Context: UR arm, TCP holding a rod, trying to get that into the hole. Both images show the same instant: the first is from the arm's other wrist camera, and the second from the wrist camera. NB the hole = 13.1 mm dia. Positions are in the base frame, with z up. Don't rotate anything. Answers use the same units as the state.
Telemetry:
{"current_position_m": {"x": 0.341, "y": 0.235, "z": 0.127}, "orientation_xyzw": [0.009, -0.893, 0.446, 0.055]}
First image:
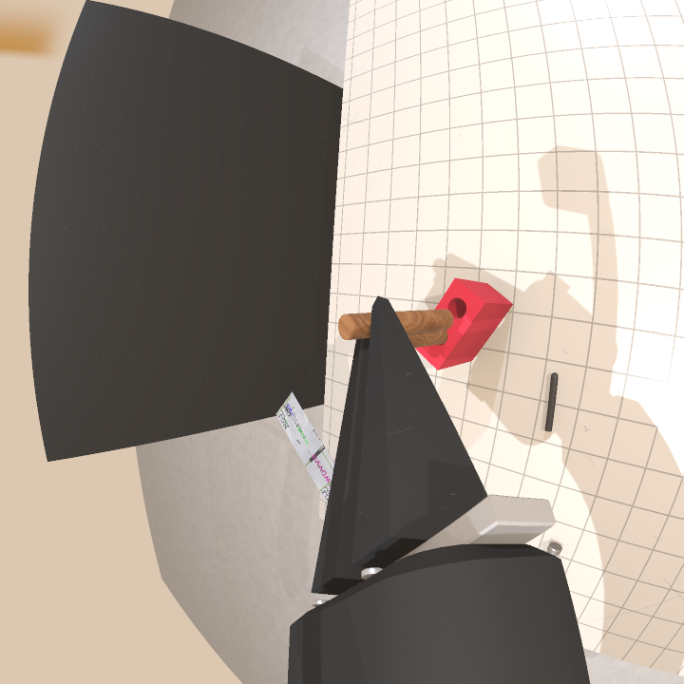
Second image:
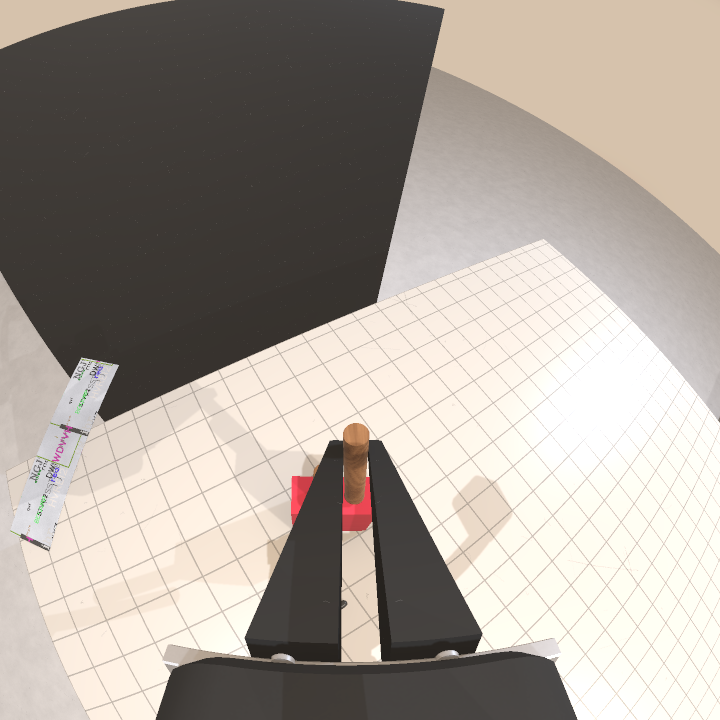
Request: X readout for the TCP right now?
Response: 0.341 m
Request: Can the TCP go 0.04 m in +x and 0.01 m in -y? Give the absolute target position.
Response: {"x": 0.381, "y": 0.225, "z": 0.127}
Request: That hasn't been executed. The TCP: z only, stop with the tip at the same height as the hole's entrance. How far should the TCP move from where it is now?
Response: {"x": 0.000, "y": 0.000, "z": -0.022}
